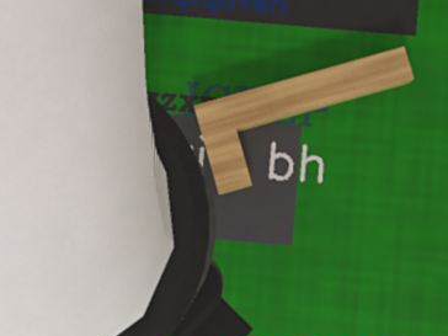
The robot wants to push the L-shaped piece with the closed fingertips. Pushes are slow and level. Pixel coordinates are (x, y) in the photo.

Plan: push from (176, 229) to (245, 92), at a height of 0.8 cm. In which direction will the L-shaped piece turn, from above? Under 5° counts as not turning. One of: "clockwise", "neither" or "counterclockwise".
clockwise
